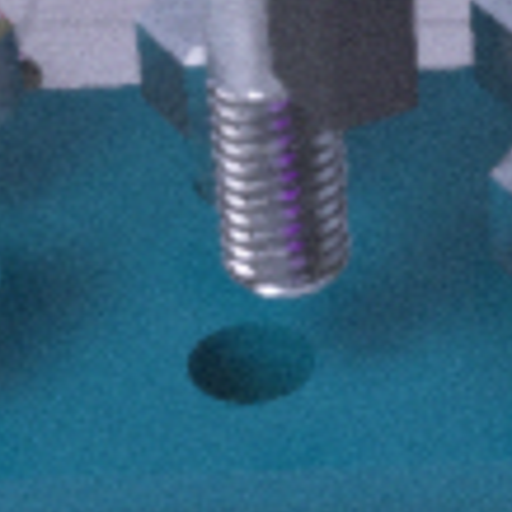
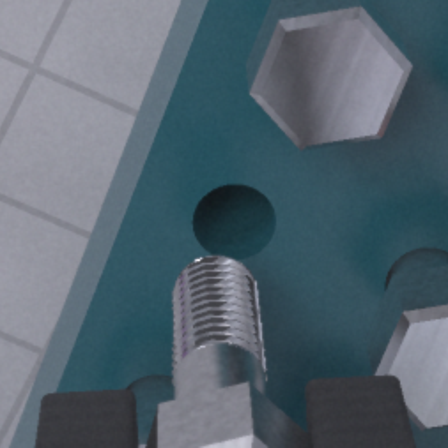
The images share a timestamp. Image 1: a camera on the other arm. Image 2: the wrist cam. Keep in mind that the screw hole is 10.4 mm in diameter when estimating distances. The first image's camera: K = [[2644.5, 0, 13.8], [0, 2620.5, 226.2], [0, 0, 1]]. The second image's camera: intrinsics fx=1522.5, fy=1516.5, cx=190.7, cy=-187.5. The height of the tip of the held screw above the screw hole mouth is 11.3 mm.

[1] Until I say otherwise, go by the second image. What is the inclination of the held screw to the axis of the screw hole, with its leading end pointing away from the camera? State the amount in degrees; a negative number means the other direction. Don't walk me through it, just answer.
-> 0

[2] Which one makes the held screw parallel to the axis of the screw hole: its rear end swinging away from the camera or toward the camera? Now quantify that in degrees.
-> 0°

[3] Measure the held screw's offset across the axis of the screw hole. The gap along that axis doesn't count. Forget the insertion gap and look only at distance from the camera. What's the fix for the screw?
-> Move it toward the camera.

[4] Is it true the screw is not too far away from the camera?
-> No
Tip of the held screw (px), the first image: (286, 261)
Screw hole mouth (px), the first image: (251, 362)
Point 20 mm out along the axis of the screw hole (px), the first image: (234, 159)
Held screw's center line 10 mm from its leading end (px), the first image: (279, 155)
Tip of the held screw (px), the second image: (215, 290)
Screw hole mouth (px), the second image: (234, 222)
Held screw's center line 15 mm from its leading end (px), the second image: (219, 365)
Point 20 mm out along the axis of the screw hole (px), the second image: (241, 310)
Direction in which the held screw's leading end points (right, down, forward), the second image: [-0.01, -0.23, 0.97]
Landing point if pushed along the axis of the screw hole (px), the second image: (212, 242)
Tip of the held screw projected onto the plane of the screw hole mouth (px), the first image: (294, 373)

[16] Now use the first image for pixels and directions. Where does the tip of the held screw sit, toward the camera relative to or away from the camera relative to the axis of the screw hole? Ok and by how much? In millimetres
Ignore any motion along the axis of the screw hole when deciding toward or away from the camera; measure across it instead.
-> Toward, 1.8 mm

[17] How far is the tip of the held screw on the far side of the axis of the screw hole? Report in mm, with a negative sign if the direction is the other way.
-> -1.8
